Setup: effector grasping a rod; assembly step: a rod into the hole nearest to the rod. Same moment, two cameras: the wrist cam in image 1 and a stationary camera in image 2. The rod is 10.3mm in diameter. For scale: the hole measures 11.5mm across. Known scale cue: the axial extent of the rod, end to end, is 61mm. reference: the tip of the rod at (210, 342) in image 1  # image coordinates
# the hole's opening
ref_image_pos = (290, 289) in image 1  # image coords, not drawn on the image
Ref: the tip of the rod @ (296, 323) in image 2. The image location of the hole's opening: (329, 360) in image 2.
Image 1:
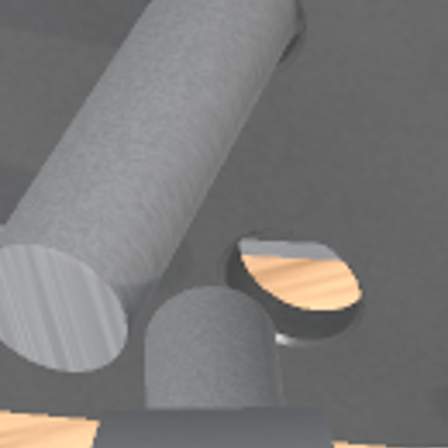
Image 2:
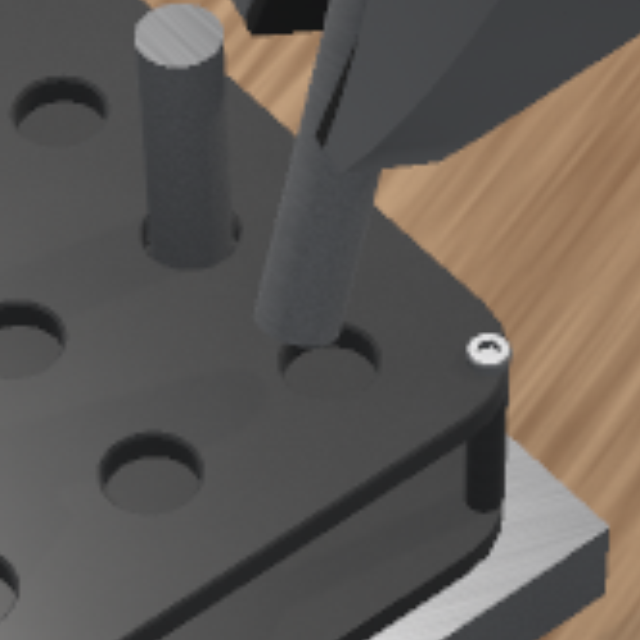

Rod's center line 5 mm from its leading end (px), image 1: (213, 378)
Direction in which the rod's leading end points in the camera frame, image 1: [-0.05, -0.43, 0.90]
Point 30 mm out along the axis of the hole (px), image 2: (326, 188)
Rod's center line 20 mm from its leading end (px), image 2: (334, 174)
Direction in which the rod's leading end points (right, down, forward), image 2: [-0.21, 0.81, 0.54]
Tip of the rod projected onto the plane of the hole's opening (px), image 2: (298, 369)
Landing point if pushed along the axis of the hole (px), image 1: (244, 274)

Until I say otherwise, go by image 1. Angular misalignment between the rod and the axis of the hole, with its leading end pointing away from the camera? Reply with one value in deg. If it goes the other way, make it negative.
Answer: 18

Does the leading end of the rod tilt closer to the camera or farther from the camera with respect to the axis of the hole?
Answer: Farther

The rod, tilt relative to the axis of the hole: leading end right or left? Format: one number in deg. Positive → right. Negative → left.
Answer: -16
